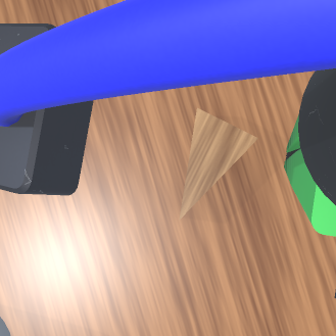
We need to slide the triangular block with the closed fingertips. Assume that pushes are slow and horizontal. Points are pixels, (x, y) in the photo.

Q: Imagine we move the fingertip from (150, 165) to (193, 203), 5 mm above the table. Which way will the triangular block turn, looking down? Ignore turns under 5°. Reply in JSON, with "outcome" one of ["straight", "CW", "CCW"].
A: {"outcome": "CCW"}
